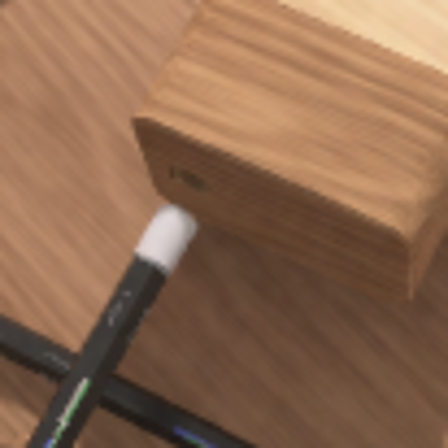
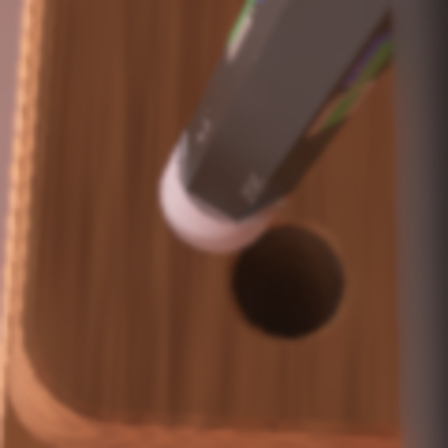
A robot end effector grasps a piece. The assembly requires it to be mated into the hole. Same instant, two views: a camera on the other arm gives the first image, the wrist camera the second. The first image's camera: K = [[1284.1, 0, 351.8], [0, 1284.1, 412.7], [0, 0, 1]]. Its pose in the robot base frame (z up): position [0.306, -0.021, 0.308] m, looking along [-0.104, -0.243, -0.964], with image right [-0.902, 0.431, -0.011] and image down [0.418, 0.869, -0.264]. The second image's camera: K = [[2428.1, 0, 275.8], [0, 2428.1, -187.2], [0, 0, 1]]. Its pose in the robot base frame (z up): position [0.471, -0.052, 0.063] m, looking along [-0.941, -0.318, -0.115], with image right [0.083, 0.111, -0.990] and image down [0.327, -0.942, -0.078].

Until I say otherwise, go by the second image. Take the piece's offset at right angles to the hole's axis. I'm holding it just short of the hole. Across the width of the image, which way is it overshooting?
To the left.
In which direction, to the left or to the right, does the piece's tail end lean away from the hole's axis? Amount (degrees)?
0 deg
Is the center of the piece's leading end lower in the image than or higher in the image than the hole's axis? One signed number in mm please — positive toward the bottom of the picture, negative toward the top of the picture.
-5.1
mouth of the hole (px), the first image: (188, 180)
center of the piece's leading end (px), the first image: (180, 213)
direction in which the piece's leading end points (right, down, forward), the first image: [0.44, -0.87, 0.23]
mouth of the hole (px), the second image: (289, 280)
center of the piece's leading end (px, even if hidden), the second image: (217, 196)
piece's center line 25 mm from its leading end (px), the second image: (255, 134)
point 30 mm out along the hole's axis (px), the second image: (345, 220)
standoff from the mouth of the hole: 10.7 mm
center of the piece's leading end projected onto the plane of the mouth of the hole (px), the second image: (203, 218)
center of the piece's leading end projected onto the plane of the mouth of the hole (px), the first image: (203, 173)
